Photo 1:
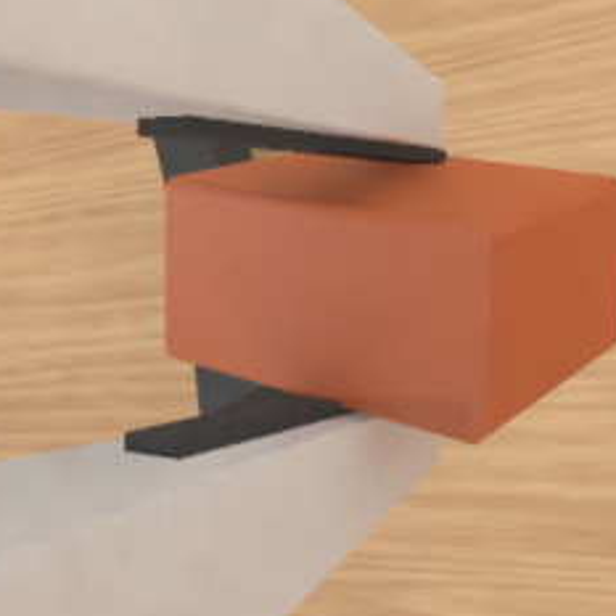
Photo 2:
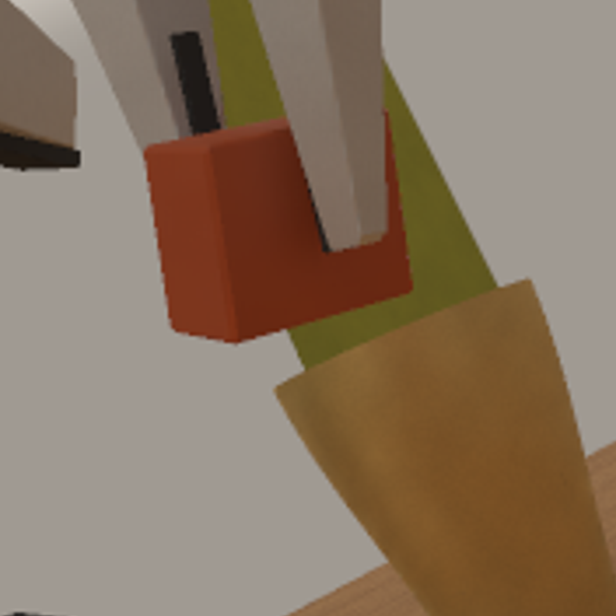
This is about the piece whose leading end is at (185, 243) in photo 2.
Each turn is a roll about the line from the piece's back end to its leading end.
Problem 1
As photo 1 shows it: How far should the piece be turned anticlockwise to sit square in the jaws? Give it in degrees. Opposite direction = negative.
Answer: -11

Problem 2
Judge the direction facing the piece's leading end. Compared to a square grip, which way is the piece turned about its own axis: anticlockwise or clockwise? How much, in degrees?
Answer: 11° clockwise

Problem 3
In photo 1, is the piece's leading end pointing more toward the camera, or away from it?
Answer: Away
